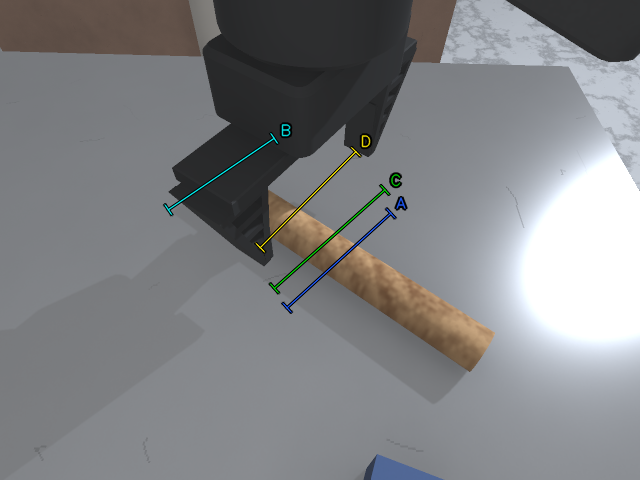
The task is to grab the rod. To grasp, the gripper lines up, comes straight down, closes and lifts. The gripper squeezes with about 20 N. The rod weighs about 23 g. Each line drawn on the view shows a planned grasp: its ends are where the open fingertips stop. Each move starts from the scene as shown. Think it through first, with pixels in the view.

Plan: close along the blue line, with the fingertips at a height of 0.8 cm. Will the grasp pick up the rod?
Open fingertips: (287, 307) and (390, 213)
Way in: clear.
The fingers overlap it by 1.0 cm from their tips.
Width at the pads: 1.8 cm
Once gripped, the pads press on it head-on.
Weight: about 23 g
Center of mass: (331, 253), 0.5 cm horizontally from the middle of where it's gripped
The pads can hold that.
Answer: Yes.

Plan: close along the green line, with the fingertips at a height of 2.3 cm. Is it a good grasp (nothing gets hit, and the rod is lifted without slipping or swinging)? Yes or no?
Open fingertips: (274, 288) and (384, 189)
Way in: clear.
Between the pads: nothing. They close 0.5 cm short of it.
Answer: No

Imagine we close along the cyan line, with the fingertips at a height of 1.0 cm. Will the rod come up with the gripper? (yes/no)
Open fingertips: (168, 209) and (274, 138)
Way in: clear.
The fingers overlap it by 0.9 cm from their tips.
Width at the pads: 1.7 cm
Once gripped, the pads press on it about 5° from head-on.
Weight: about 23 g
Center of mass: (331, 253), 7.1 cm horizontally from the middle of where it's gripped
The pads can hold that.
Answer: yes
